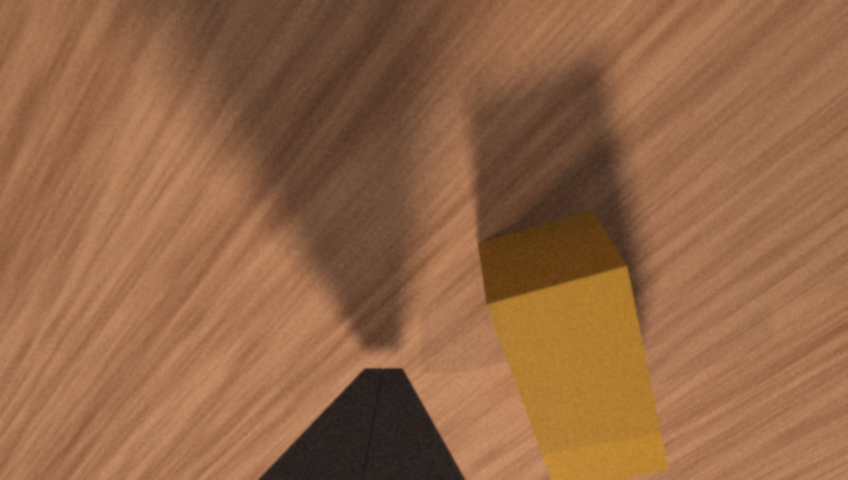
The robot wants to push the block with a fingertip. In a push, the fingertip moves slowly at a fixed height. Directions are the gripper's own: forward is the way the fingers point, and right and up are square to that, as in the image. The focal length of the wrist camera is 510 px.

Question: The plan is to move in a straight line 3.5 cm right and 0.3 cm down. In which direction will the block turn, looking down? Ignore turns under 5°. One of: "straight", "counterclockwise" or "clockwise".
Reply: counterclockwise

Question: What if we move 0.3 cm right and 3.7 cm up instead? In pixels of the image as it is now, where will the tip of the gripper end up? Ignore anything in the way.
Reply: [393, 220]
